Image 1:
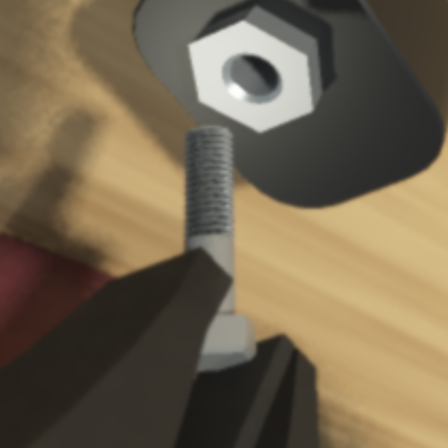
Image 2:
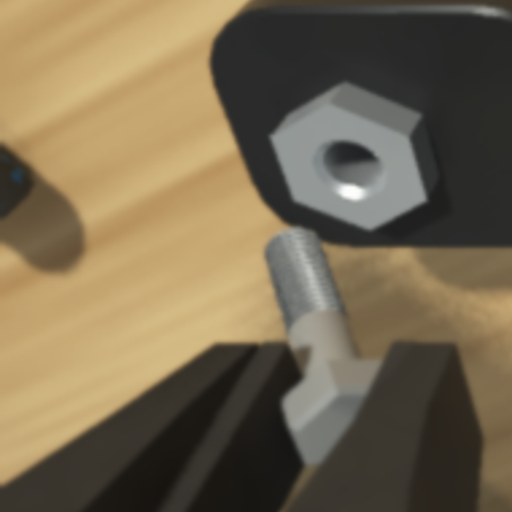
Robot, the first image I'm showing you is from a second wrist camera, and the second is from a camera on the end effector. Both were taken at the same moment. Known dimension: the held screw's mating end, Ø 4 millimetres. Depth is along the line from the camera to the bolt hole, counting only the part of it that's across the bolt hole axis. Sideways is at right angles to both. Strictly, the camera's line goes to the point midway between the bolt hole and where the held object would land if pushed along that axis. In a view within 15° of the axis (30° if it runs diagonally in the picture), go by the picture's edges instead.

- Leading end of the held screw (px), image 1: (209, 134)
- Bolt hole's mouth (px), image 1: (252, 78)
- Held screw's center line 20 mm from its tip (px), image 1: (209, 357)
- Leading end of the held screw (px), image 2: (292, 248)
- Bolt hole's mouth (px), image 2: (350, 169)
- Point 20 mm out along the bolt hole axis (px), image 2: (235, 341)
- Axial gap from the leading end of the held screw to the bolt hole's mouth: 10.2 mm
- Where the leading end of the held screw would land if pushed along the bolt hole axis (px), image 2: (345, 169)
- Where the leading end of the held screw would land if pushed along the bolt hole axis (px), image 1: (249, 75)

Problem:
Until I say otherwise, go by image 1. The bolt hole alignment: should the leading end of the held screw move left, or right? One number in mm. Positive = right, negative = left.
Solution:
0.4

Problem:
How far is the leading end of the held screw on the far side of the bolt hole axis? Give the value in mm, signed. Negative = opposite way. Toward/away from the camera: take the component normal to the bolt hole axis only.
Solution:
-0.2

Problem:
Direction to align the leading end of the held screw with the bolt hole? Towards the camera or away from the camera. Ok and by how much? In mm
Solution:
Away, 0.2 mm

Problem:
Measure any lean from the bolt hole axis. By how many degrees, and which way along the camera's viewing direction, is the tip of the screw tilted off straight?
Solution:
17° toward the camera

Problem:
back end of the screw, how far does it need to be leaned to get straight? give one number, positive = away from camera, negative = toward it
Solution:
-17°

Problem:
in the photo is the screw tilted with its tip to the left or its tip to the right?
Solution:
left

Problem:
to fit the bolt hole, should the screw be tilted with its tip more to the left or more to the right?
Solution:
right

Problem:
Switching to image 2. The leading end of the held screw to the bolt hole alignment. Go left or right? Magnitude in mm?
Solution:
Right, 0.3 mm
